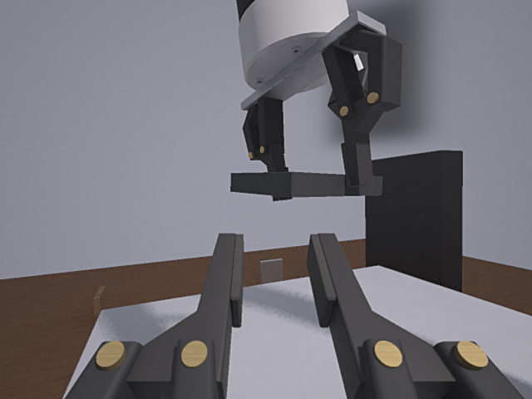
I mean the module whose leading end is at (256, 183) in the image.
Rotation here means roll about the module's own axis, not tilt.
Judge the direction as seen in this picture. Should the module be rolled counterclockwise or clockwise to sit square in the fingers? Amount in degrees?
counterclockwise, 11 deg

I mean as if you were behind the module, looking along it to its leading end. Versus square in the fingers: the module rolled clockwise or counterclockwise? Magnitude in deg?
counterclockwise, 11 deg

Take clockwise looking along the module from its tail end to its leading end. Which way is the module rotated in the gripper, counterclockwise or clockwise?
counterclockwise

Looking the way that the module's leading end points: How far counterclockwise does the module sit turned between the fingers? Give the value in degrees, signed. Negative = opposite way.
11
